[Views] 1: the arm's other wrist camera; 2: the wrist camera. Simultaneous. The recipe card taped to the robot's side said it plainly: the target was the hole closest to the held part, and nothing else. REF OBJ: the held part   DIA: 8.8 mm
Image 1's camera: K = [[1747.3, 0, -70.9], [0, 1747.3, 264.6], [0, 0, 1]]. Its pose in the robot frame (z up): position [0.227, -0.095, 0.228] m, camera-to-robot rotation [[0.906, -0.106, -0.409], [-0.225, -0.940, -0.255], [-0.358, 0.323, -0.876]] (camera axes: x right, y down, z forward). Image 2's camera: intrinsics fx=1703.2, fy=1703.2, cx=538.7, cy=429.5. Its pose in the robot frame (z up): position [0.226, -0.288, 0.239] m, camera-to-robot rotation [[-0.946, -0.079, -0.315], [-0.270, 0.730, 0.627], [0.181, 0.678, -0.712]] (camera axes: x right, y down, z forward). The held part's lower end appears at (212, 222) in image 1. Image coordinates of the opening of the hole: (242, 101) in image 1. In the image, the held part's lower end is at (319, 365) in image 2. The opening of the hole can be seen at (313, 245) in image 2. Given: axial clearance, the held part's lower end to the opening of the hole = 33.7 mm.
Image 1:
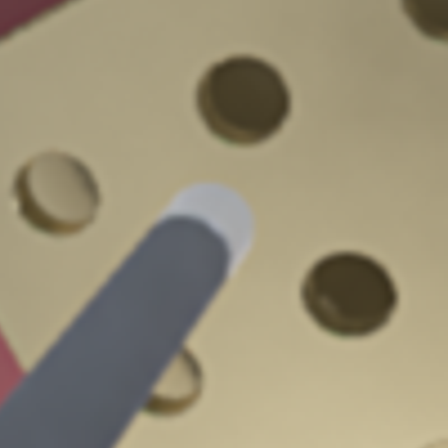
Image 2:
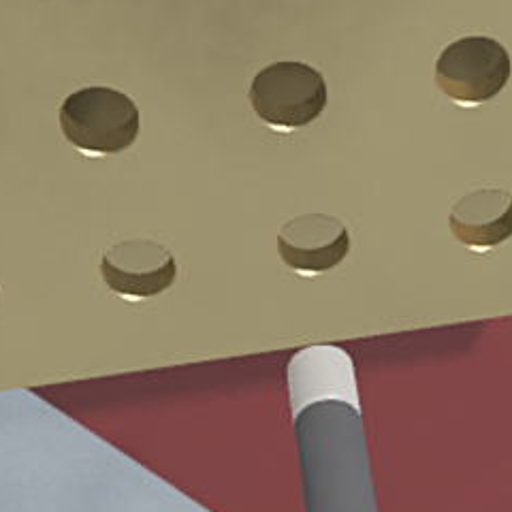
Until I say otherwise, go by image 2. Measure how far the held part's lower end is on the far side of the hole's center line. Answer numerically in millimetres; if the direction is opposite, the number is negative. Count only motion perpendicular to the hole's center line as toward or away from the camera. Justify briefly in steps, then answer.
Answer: Image 2: leading end at (319, 365), hole at (313, 245)
Image 1: leading end at (212, 222), hole at (242, 101)
Let g be the gap along the axis, d the offset away from image 2's camera, and s the offset to the right in image 2
s ≈ -1.6 mm
In image 2 it looks 16.1 mm out along the axis: 0.6 g + 0.8 d = 16.1
In image 1 it looks 5.4 mm across the axis (right is positive): -0.91 d - 0.41 s = 5.4
Solving: g = 33.8 mm, d = -5.2 mm
Answer: -5.2
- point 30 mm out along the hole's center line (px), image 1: (182, 172)
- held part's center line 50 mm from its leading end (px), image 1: (61, 422)
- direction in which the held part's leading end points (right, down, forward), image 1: [0.37, -0.32, 0.87]
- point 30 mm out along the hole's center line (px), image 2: (332, 374)
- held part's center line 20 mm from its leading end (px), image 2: (334, 468)
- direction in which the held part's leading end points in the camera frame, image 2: [-0.19, -0.68, 0.71]
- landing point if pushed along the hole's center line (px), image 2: (299, 218)
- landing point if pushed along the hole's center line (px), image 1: (274, 135)
